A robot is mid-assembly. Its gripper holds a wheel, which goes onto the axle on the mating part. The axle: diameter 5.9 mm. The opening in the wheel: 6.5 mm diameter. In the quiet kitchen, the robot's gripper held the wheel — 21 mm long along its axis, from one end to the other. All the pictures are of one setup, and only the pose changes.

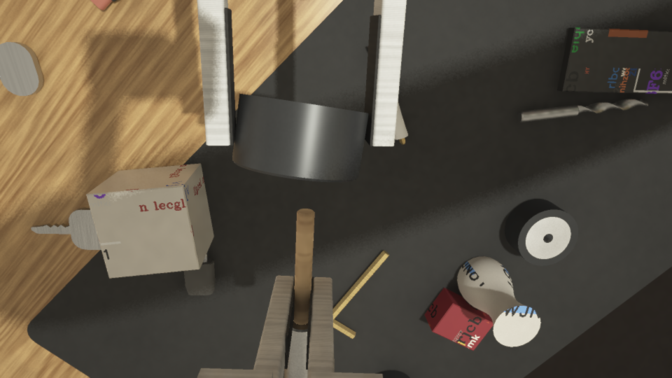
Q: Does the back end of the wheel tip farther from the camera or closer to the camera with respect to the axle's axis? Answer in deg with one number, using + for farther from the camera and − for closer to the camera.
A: 8

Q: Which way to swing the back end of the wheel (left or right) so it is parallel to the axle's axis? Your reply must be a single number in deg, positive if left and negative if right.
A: 6

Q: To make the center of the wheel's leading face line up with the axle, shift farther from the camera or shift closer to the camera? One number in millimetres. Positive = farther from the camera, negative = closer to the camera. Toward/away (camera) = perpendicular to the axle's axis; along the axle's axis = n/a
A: 1.6
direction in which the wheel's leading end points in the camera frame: [-0.15, 0.97, 0.17]
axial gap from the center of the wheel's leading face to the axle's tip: 14.6 mm

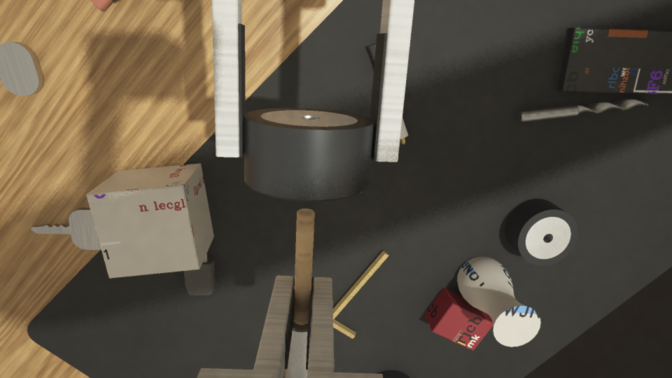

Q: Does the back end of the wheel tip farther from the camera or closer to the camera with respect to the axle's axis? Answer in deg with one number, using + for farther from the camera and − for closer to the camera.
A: 0

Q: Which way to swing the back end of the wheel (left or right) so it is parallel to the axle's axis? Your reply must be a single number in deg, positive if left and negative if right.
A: 0

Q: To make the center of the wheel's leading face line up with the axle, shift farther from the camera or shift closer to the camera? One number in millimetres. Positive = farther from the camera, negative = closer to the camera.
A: 0.0
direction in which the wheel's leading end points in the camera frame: [-0.06, 0.95, 0.31]
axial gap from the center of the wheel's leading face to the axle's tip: 10.4 mm

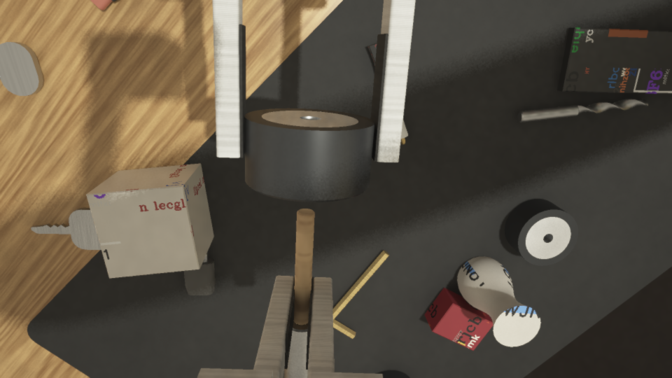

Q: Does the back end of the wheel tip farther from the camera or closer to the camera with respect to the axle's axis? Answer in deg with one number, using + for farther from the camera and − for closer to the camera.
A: 0

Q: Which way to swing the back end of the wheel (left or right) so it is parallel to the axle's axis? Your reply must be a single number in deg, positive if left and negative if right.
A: 0

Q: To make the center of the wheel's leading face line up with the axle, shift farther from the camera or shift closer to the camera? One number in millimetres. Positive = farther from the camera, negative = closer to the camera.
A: 0.1
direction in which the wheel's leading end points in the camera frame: [-0.06, 0.95, 0.31]
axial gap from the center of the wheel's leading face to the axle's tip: 10.2 mm

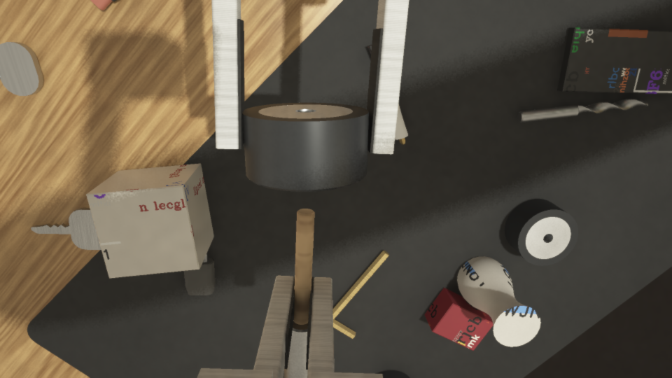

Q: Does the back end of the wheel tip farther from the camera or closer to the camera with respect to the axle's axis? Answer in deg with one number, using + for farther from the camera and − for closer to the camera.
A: 0

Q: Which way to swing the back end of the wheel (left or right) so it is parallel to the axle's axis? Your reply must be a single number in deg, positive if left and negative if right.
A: -3

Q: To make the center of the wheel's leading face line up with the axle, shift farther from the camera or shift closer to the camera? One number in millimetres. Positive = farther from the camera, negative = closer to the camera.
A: -4.5
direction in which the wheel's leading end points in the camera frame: [0.00, 0.95, 0.32]
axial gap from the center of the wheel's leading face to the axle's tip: 11.7 mm

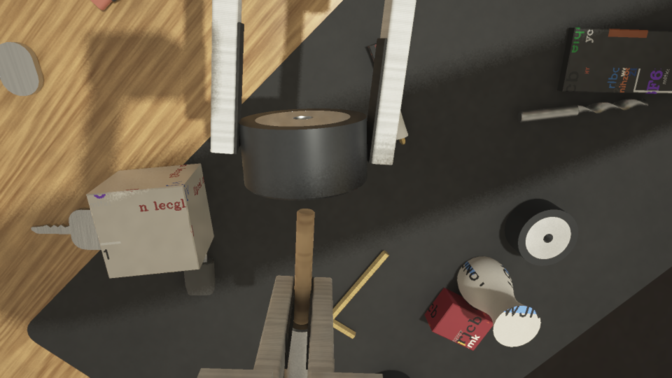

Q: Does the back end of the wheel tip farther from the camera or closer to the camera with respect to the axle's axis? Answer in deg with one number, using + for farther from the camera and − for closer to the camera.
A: 0

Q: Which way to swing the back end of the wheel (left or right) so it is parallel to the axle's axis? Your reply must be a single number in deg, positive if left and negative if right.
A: -5

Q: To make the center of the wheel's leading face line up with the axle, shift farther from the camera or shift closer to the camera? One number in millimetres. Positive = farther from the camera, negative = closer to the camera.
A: -1.9
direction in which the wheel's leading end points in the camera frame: [0.03, 0.95, 0.32]
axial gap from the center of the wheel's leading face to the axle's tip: 10.0 mm

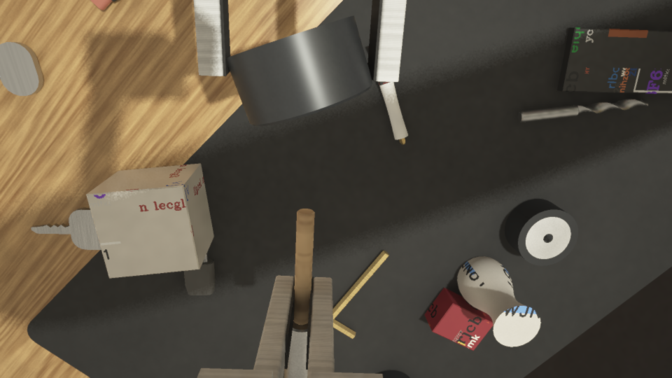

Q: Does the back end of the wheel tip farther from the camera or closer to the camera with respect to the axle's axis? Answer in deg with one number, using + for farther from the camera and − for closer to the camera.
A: -1

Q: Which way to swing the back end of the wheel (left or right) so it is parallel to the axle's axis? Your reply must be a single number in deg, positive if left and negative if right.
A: -21

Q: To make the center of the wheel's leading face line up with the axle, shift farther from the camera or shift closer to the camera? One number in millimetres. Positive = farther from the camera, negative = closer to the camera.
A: -2.2
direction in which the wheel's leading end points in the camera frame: [0.30, 0.90, 0.32]
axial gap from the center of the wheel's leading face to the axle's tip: 34.6 mm

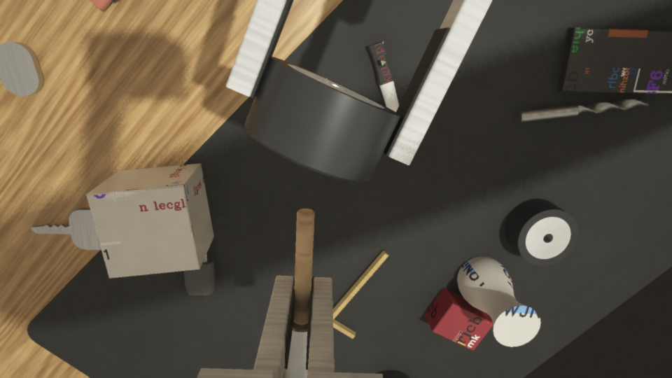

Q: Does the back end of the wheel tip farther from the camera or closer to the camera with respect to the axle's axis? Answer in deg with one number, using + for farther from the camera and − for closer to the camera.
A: 1

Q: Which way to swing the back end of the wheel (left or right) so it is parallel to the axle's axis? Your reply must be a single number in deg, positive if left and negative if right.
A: 21

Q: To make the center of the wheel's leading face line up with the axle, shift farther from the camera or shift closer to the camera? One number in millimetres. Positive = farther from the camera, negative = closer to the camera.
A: 9.4
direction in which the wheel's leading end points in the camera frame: [-0.41, 0.88, 0.26]
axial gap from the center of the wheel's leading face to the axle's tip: 22.3 mm

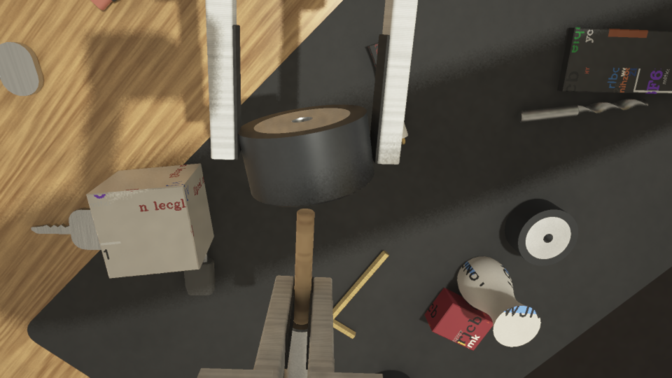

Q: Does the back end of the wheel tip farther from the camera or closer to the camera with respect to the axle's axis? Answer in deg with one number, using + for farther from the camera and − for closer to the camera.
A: -3

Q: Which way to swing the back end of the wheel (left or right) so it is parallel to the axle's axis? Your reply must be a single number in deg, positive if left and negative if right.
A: -12

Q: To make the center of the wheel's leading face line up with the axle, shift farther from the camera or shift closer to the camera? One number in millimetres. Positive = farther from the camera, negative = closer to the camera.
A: 0.6
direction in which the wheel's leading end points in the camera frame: [0.14, 0.92, 0.36]
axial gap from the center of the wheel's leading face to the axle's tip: 10.3 mm
